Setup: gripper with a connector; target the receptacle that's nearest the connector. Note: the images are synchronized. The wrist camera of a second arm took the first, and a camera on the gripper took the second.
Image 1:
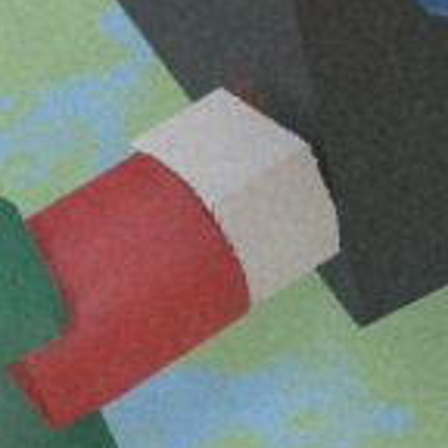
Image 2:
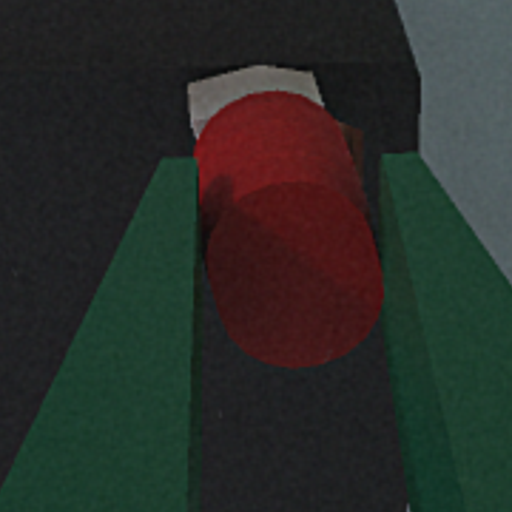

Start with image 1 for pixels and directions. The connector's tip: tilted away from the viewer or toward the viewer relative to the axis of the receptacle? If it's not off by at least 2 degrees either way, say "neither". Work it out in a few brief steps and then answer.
If it were straight, the connector would be seen about 78° from end-on
It's seen about 74° from end-on
Its tail end leans 78 - 74 = 4° toward the viewer, so its tip points away from the viewer
Answer: away
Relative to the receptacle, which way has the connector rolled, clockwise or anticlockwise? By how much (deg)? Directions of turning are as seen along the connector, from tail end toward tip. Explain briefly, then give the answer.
Across its tip, its midline runs from [264, 113] to [311, 226]
Matched to the receptacle, that would run from [273, 120] to [302, 219]
So it's rolled about 13° anticlockwise
Answer: anticlockwise, 13 degrees
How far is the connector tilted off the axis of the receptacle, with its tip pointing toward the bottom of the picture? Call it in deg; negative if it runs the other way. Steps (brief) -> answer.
Tip at [288, 171]
20 mm back along its center line: [104, 286]
If it were straight, that would be at [90, 264]
The difference has a component of 26.1 px toward the bottom of the picture
At about 11.22 px/mm, that's 26.1 / 11.22 = 2.3 mm
Its tail end leans asin(2.3 / 20) = 7° that way, so its tip points toward the top of the picture
Answer: -7
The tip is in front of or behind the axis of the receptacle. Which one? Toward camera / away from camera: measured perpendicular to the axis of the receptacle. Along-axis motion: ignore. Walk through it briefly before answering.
Image 1: tip at [288, 171], receptacle at [278, 158]
Image 2: tip at [266, 136], receptacle at [301, 179]
Let g be the gap along the axis, d the offset away from image 1's camera, and s the offset downward in image 1
s ≈ 1.5 mm
In image 1 it looks -0.3 mm out along the axis: 0.98 g + 0.21 d = -0.3
In image 2 it looks -3.2 mm across the axis (right is positive): 0.61 d + 0.79 s = -3.2
Solving: g = 1.2 mm, d = -7.2 mm
Answer: in front
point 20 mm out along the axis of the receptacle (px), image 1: [88, 246]
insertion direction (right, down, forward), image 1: [0.87, -0.42, 0.26]
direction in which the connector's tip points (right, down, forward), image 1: [0.80, -0.51, 0.32]
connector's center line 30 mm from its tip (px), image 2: [295, 274]
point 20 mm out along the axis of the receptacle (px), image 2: [316, 291]
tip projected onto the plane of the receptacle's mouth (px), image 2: [265, 130]
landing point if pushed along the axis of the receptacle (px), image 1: [300, 165]
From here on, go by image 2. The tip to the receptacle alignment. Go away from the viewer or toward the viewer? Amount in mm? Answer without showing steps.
away, 6.6 mm
